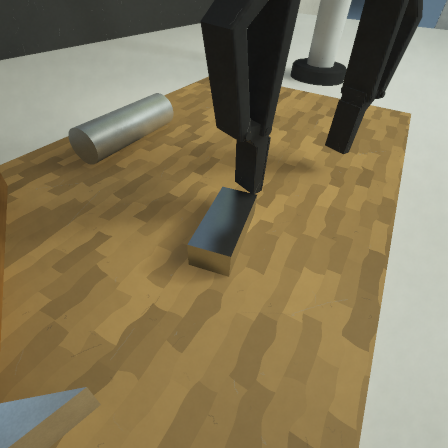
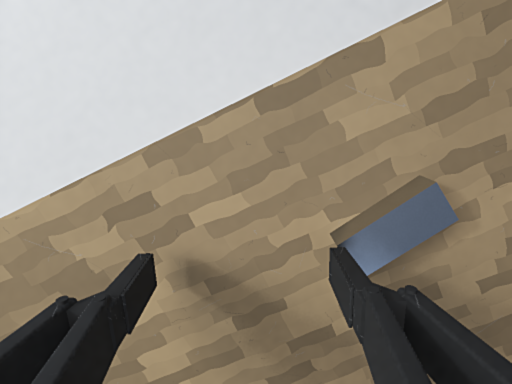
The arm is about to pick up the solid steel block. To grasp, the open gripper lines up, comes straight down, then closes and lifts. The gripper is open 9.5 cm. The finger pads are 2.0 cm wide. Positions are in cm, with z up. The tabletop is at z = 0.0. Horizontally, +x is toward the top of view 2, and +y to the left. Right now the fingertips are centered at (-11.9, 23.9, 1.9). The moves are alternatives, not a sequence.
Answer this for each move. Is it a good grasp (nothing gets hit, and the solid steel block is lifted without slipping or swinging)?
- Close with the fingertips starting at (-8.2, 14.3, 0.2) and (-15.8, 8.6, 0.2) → No.
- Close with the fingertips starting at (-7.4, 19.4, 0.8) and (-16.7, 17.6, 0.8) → No.
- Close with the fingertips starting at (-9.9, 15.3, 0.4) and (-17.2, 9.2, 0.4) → No.
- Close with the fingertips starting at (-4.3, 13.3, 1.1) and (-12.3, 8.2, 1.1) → No.
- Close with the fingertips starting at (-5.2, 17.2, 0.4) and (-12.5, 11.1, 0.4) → Yes.
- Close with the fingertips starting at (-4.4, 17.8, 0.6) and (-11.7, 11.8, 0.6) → Yes.
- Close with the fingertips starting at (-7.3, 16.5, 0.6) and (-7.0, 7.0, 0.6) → No.
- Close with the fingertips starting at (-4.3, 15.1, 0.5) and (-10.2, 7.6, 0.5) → No.
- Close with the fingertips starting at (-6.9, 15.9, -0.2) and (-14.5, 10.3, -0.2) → No.
